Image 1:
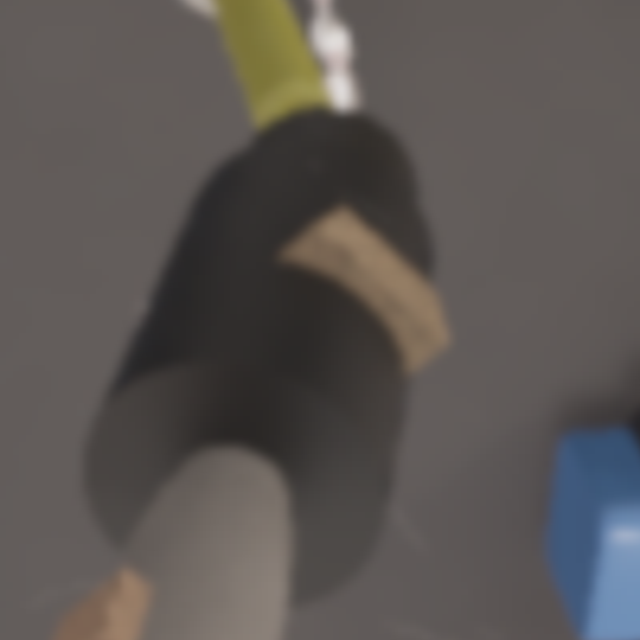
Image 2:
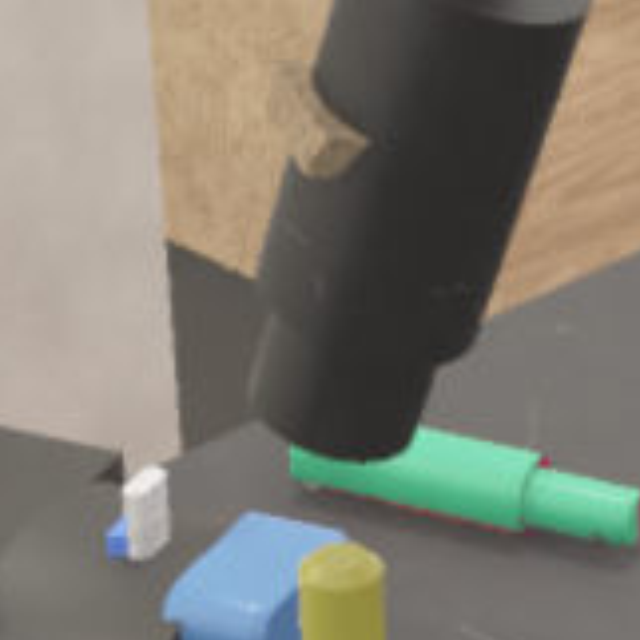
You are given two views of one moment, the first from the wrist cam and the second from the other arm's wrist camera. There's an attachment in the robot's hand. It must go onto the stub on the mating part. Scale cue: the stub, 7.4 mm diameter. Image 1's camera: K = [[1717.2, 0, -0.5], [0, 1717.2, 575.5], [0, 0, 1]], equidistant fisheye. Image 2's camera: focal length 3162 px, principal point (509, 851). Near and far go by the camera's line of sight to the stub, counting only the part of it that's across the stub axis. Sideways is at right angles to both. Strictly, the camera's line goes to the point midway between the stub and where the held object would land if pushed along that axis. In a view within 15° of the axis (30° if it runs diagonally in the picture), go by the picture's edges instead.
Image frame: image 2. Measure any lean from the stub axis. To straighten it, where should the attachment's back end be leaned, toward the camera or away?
It should be leaned away from the camera.

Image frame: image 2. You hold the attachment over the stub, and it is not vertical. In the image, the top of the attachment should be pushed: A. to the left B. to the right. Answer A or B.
A

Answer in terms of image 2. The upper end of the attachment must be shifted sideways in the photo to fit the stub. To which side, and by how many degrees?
Left, 17°

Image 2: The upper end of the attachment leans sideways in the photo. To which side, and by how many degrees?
Right, 17°
